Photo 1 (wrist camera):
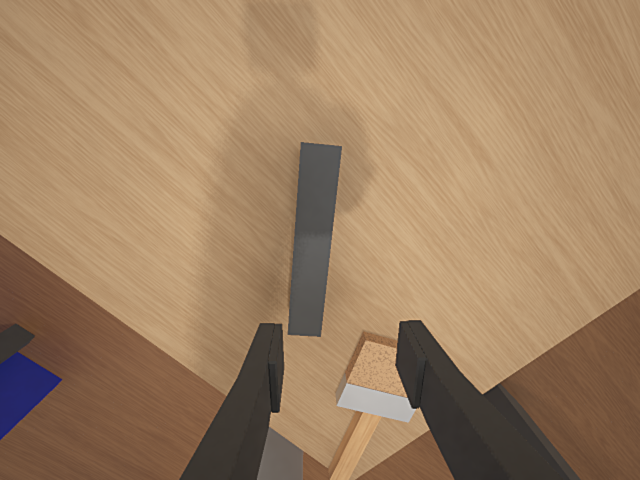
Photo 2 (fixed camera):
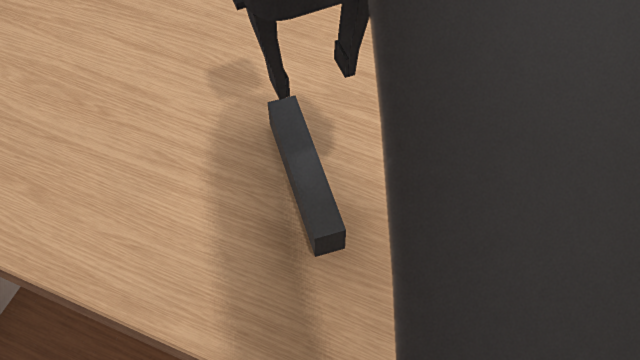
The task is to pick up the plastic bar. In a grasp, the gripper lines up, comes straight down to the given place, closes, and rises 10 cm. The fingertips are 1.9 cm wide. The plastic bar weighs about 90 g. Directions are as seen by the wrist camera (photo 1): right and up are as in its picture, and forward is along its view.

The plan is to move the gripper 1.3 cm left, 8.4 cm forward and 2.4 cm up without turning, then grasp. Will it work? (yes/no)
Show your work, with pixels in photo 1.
Open fingertips: [279, 259] and [341, 258]
Their height above the table: 3.9 cm
Way in: clear.
Between the pads: nothing. They close 0.8 cm short of it.
Answer: no
